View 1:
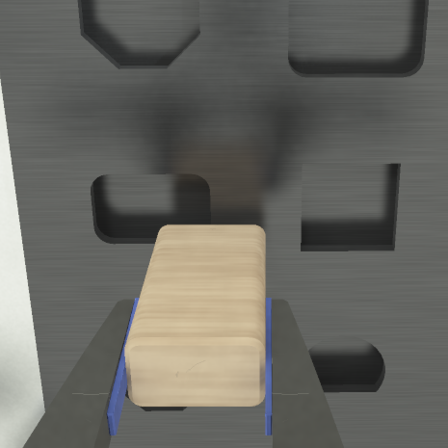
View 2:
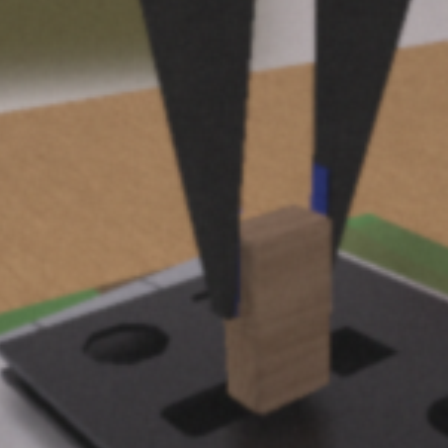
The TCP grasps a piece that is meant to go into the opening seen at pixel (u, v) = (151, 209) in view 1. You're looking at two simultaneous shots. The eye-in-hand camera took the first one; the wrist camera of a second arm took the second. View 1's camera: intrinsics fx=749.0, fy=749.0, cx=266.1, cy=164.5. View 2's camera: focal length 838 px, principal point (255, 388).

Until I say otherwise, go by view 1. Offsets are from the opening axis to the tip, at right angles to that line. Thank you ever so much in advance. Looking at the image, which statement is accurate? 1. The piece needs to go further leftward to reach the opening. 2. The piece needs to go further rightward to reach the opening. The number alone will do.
1
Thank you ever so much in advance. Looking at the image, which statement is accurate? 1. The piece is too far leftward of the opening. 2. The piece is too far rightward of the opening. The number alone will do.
2
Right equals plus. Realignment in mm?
-13.7 mm
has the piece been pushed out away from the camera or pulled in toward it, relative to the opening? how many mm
pushed out away from the camera, 4.9 mm
